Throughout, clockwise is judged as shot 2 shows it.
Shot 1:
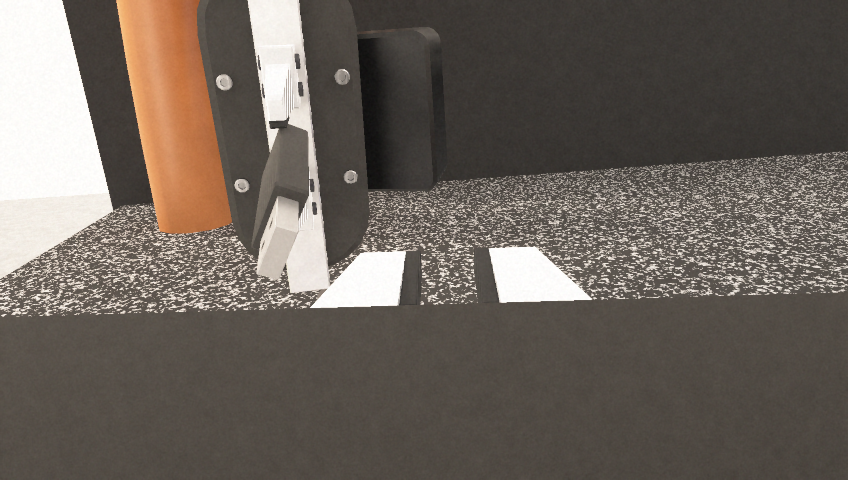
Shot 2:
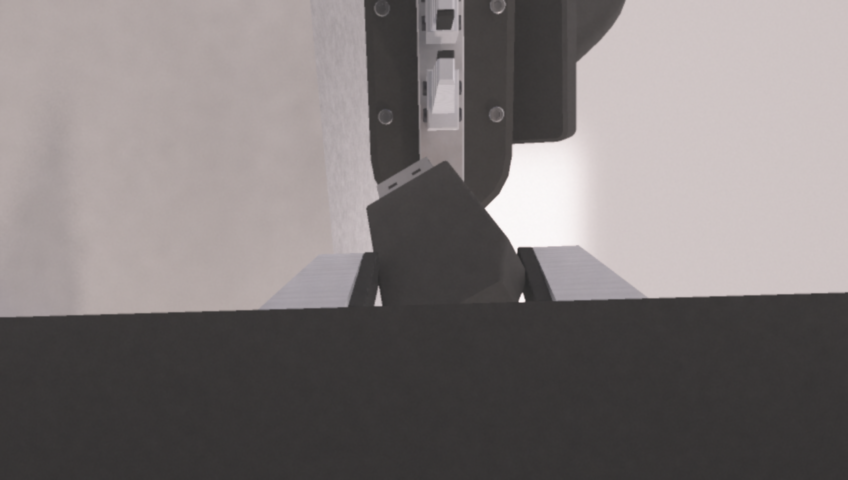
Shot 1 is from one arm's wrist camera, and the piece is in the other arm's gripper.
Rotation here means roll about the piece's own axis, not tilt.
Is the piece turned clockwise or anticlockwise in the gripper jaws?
Anticlockwise
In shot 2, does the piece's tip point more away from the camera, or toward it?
Away
